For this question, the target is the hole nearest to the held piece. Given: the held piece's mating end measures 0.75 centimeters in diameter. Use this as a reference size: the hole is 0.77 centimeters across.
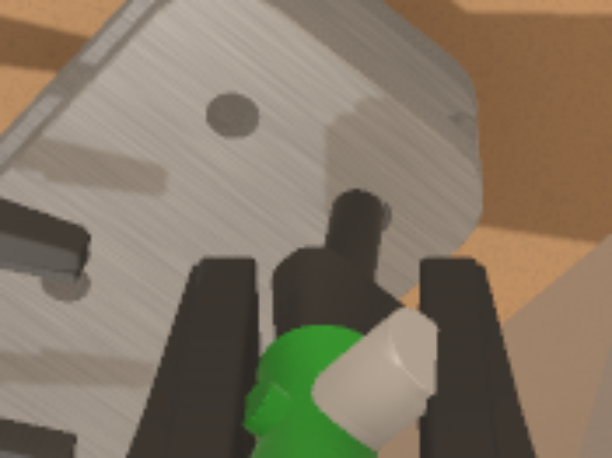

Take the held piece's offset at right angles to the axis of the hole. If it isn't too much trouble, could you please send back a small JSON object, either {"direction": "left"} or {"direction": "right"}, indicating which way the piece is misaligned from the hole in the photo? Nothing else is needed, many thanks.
{"direction": "left"}
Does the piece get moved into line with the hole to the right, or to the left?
right
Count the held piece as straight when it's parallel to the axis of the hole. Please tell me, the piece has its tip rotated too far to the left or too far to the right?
Too far to the right.
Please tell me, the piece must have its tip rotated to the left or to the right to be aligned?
To the left.
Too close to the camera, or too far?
Too close.
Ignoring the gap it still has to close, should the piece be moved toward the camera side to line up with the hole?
No
